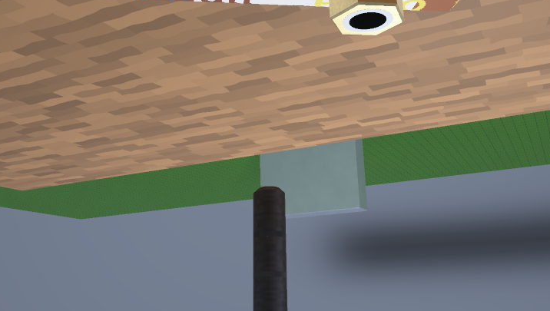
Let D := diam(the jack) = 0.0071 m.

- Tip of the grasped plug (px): [269, 189]
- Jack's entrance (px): [367, 20]
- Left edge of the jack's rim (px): [348, 22]
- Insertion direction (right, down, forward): [-0.03, -0.96, 0.28]
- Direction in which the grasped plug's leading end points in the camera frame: [-0.01, -0.93, 0.37]
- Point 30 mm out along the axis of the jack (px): [380, 175]
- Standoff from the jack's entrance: 29 mm
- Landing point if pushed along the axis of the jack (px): [265, 54]
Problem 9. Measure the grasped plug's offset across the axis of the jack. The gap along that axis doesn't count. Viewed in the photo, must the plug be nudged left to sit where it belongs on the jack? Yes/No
No
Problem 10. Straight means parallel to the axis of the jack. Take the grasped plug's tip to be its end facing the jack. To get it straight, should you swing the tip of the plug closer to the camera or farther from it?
closer
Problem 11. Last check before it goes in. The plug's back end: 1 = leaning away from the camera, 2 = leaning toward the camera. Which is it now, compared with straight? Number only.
2
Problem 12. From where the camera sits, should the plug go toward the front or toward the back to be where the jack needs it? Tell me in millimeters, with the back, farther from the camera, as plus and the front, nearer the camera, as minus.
-12 mm
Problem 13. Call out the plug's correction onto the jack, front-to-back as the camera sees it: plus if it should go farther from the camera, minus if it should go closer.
-12 mm
